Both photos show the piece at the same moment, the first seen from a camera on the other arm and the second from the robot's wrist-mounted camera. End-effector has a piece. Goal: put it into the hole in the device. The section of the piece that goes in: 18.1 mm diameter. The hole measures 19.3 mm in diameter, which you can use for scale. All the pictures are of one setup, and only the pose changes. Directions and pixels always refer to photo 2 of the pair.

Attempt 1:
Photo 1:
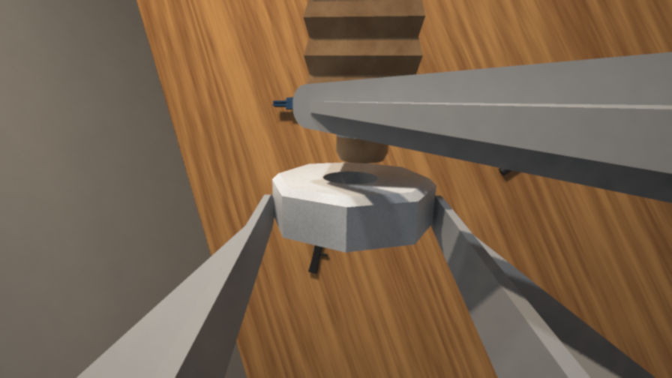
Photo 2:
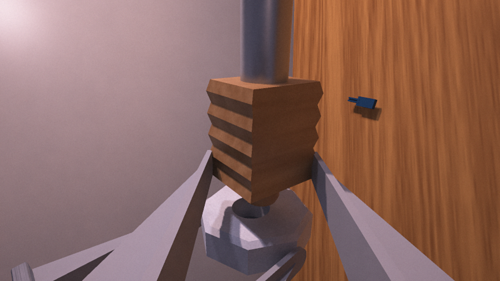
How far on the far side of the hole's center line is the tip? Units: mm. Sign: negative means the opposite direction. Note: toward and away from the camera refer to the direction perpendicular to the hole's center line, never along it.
-1
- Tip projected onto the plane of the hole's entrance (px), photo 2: (260, 207)

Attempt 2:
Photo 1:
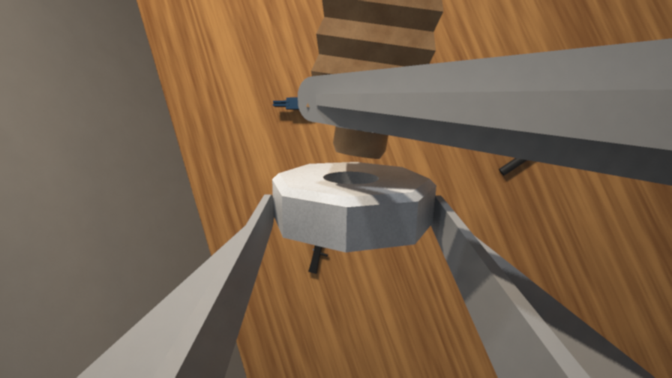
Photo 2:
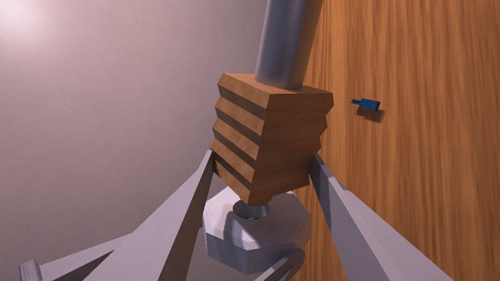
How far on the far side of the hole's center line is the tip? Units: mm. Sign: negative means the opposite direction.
-2
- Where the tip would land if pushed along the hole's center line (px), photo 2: (253, 210)

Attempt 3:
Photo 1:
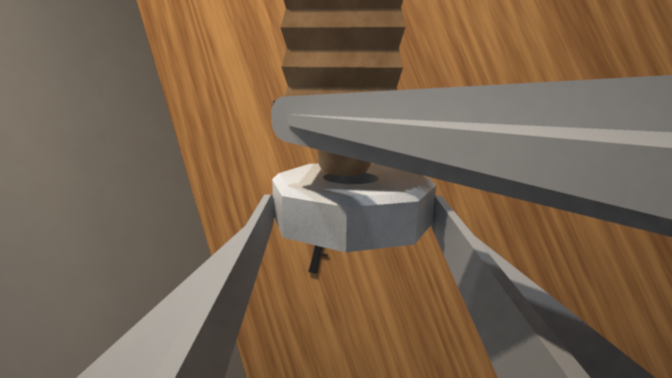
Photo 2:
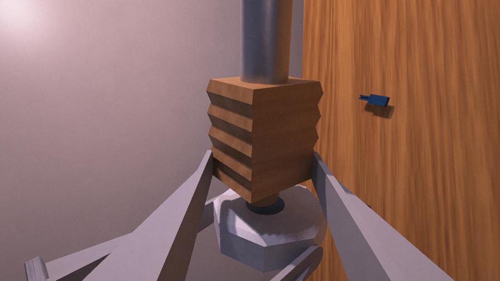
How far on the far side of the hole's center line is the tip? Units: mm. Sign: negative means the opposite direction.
1
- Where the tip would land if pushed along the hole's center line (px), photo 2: (260, 202)

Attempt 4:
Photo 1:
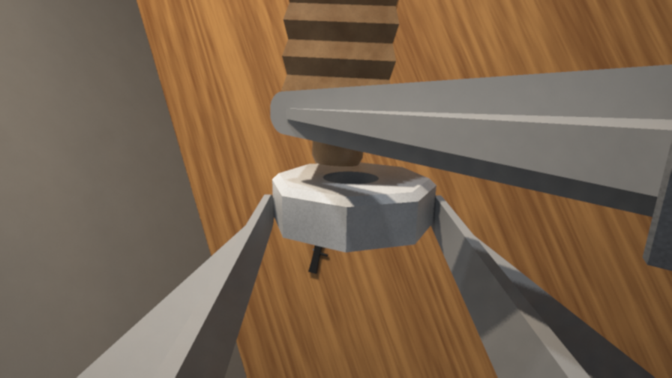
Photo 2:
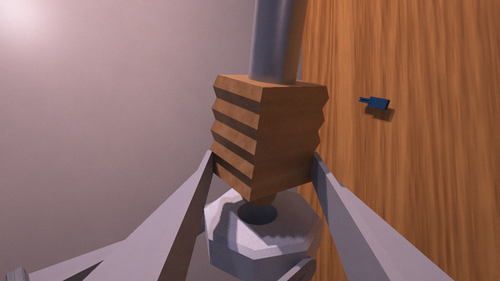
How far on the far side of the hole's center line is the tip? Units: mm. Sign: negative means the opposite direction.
7
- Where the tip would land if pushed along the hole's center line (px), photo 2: (257, 204)

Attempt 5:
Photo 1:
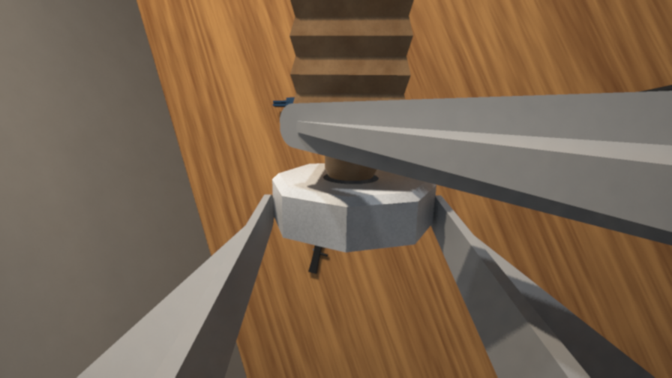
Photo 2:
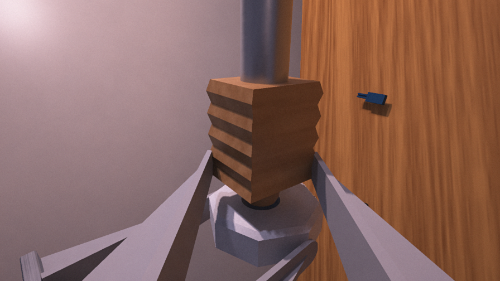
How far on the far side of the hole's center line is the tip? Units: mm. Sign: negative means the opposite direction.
0
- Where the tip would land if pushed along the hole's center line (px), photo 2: (260, 198)
